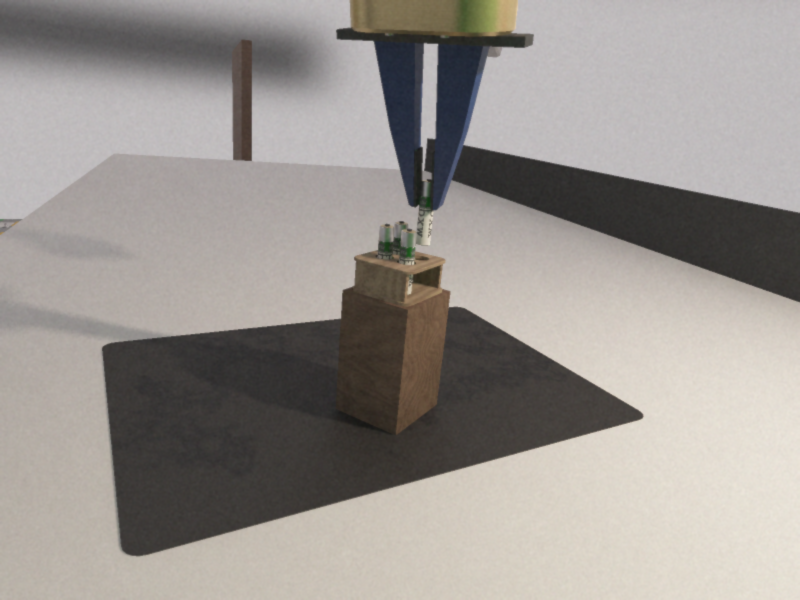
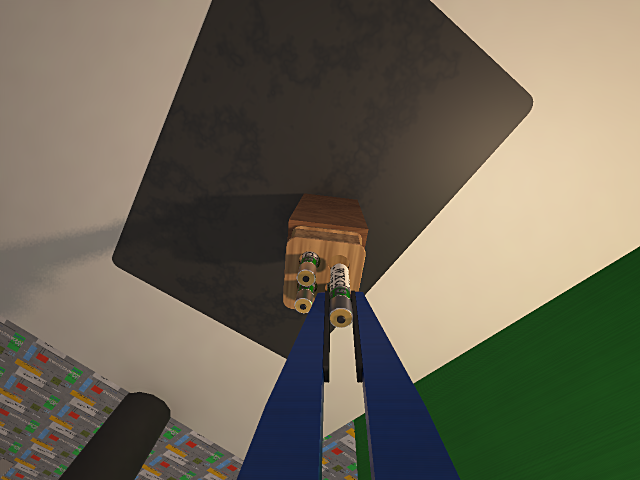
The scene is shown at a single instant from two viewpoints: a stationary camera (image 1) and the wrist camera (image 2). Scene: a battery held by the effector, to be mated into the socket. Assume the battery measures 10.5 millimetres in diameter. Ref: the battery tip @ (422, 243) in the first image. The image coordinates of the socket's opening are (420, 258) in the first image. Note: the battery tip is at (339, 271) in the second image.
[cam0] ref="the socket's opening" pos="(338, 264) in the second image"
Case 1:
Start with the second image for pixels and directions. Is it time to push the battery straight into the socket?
Yes. It's lined up and straight, so guide it straight in.
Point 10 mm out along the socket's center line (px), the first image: (421, 244)
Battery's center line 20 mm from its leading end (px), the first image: (425, 215)
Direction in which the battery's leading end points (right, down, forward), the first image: [-0.09, 0.94, 0.32]
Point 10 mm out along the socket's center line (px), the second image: (338, 272)
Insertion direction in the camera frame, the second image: [0.05, -0.38, 0.92]
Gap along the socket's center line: 10.3 mm
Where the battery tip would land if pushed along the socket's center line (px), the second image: (339, 263)
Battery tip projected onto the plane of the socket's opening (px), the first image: (421, 257)
